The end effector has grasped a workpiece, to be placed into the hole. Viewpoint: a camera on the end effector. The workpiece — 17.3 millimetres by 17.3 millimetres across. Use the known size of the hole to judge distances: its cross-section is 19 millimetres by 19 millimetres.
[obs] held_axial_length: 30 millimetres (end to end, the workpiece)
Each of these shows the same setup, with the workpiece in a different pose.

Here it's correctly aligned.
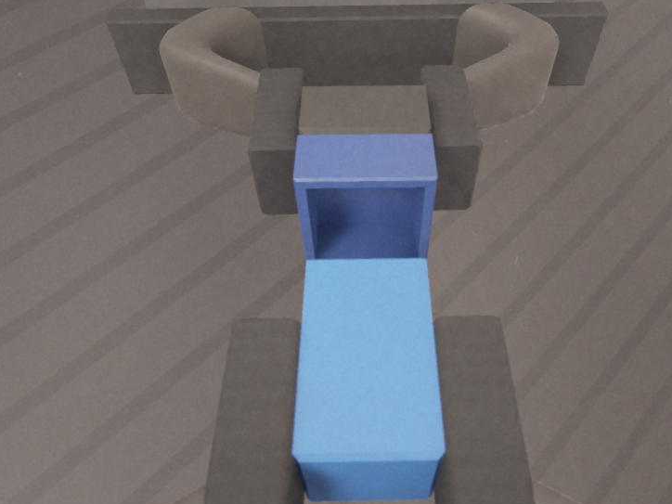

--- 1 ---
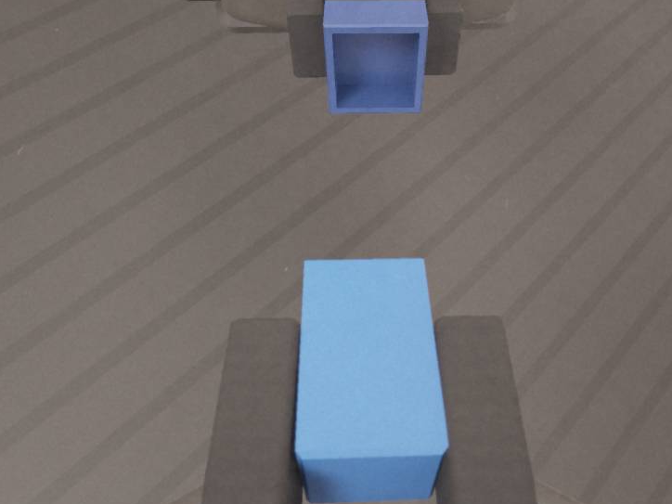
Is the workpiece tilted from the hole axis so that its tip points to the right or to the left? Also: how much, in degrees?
Left, 1°
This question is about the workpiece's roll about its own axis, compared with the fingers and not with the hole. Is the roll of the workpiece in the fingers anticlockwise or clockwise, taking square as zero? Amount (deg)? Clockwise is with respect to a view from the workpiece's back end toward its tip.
Clockwise, 1°
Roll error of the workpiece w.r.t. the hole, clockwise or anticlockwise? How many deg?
Clockwise, 1°
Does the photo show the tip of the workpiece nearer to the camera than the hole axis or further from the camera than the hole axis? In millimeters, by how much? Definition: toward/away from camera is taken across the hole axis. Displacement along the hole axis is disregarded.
Nearer, 1 mm
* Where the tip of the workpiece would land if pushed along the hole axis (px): (361, 67)
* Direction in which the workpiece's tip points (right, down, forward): [-0.04, -0.77, 0.64]
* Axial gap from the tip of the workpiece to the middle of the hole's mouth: 63 mm

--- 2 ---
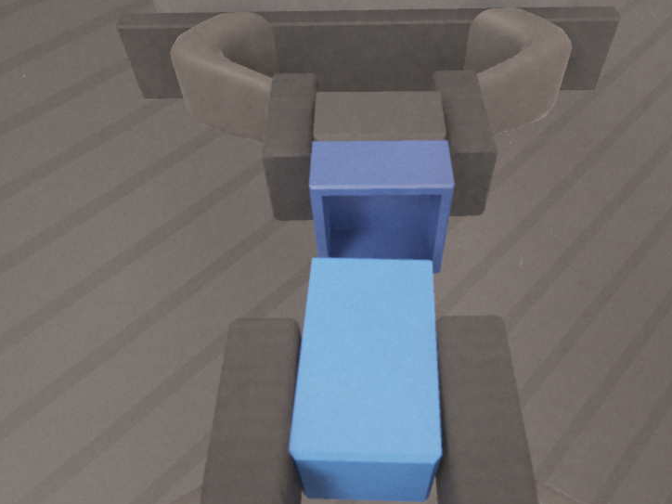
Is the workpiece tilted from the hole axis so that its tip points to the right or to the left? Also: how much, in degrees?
Right, 3°
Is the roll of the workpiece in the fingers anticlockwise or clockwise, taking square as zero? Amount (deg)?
0°
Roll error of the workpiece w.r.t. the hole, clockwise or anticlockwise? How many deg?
0°
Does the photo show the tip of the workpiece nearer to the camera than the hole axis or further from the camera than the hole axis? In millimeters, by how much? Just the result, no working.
0 mm
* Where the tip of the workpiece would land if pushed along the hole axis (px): (371, 233)
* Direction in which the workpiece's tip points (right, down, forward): [0.03, -0.79, 0.61]
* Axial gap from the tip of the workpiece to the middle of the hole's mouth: 12 mm
